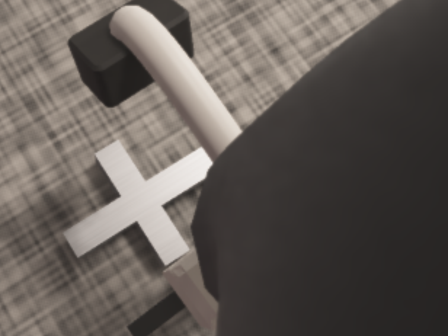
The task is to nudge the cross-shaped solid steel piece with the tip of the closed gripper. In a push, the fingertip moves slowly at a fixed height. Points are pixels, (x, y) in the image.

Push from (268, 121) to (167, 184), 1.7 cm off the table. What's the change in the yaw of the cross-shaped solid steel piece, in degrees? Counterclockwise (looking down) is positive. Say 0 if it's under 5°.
0
